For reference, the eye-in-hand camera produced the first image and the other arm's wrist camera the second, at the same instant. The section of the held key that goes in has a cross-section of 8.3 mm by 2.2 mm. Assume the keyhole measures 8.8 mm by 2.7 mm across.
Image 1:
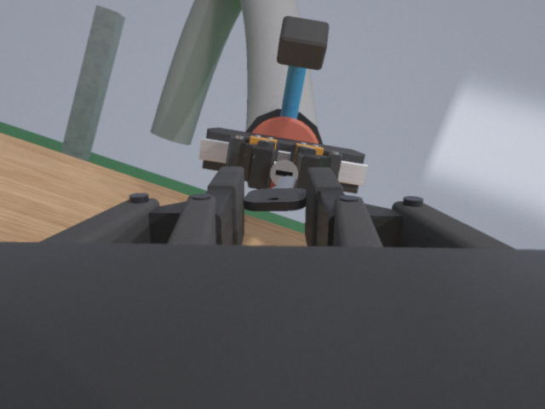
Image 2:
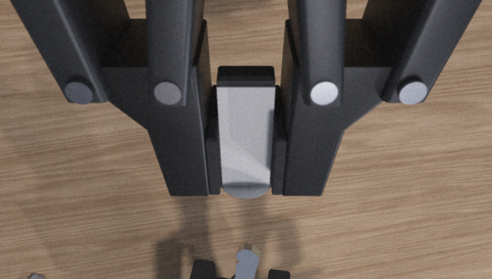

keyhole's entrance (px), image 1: (284, 173)
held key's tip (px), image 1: (286, 178)
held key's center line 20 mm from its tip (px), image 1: (281, 188)
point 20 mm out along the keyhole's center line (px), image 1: (284, 178)
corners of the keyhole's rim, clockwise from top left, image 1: (276, 169), (293, 172), (292, 177), (275, 174)
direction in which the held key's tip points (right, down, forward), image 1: [0.15, -0.26, 0.95]
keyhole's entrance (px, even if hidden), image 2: (246, 177)
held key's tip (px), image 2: (248, 246)
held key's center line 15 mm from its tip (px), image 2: (243, 269)
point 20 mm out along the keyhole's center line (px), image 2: (246, 225)
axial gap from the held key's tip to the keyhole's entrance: 29 mm
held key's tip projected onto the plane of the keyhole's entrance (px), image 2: (248, 180)
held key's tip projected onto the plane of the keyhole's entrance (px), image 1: (285, 171)
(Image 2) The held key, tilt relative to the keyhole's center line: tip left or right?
right
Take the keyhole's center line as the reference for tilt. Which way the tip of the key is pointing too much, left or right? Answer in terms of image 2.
It points too much to the right.
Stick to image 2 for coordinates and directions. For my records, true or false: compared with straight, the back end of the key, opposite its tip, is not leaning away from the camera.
False
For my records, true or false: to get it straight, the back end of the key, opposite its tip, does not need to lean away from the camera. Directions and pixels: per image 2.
True
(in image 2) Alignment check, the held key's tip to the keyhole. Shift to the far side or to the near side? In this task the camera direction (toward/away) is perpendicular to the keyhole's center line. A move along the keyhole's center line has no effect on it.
far side
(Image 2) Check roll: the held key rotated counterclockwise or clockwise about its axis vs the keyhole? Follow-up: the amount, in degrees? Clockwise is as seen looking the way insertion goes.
12° counterclockwise
